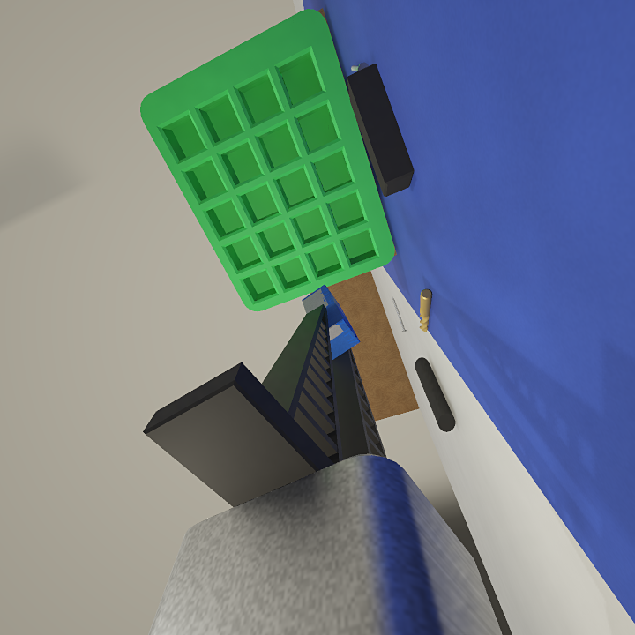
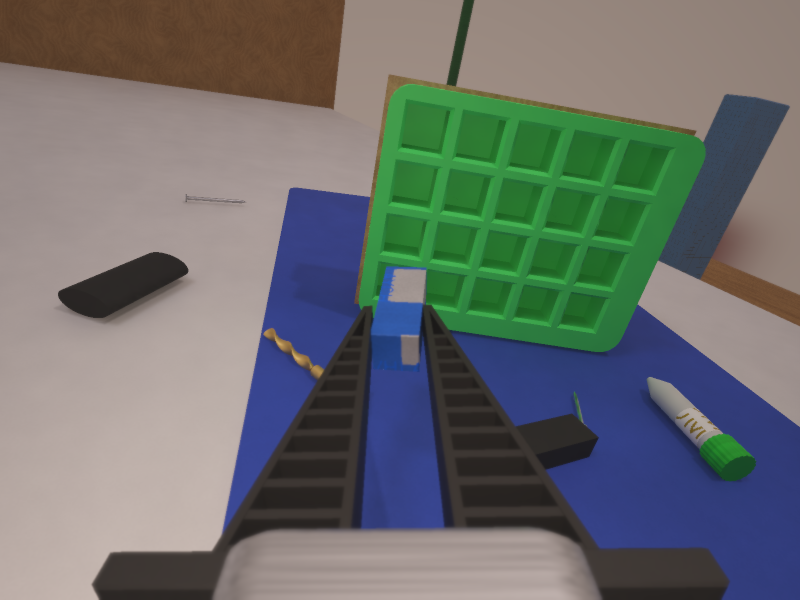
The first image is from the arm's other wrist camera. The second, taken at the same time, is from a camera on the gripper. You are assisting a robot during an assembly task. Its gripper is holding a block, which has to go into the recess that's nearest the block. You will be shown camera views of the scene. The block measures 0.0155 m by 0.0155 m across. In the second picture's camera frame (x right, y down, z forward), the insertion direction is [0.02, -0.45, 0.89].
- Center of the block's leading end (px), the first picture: (320, 301)
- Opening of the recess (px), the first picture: (324, 261)
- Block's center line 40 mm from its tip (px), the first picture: (337, 338)
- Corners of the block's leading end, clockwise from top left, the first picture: (301, 299), (324, 283), (339, 304), (316, 319)
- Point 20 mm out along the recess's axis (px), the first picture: (325, 270)
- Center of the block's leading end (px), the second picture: (406, 283)
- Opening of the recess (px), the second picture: (404, 237)
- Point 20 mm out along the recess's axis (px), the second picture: (405, 250)
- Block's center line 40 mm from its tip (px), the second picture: (395, 349)
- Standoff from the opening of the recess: 67.9 mm
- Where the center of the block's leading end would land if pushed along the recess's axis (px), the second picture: (403, 230)
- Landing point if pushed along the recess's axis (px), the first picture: (321, 265)

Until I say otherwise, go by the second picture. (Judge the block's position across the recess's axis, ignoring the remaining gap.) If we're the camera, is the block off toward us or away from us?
toward us

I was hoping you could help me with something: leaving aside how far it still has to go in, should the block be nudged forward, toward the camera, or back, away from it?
back

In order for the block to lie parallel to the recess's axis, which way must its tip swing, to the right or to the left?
Left

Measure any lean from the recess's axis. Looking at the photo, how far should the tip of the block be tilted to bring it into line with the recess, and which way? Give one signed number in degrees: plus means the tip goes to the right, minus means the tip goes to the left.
-7°

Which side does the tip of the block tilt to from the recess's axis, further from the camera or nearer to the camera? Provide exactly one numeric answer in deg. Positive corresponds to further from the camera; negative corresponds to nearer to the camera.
-9

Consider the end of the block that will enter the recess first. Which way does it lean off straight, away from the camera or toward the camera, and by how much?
Toward the camera, 9°

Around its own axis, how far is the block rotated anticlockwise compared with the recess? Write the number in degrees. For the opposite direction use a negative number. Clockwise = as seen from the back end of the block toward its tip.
11

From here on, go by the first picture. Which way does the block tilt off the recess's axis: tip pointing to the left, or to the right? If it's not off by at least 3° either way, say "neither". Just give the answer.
Left

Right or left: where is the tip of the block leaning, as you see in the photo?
left

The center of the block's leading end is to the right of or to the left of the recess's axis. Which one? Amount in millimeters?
Left, 2.7 mm

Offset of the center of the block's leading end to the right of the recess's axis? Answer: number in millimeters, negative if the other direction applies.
-2.7

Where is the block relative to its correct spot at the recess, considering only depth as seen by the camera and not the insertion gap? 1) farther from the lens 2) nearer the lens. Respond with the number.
1

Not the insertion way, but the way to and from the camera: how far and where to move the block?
2.8 mm closer to the camera
